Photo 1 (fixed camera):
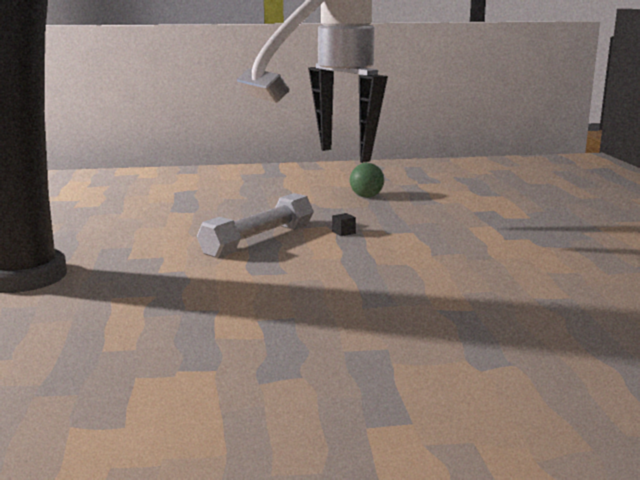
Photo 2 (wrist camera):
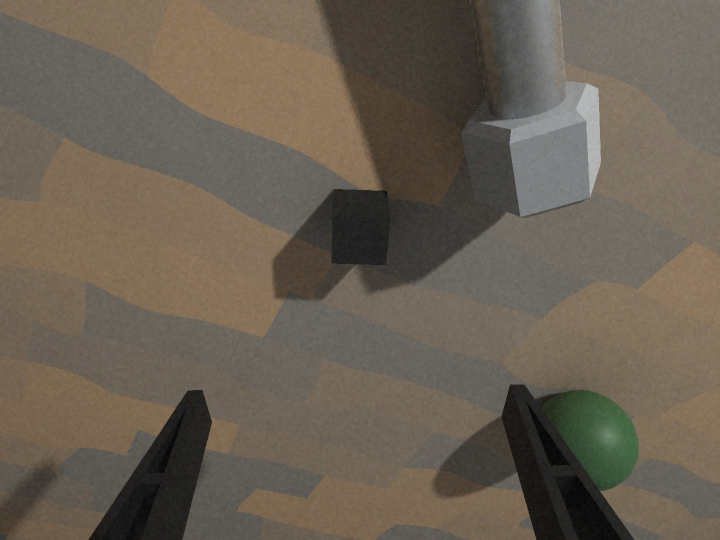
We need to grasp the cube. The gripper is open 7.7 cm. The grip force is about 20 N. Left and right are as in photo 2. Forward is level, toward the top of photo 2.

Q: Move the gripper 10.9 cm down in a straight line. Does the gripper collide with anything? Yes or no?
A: Yes
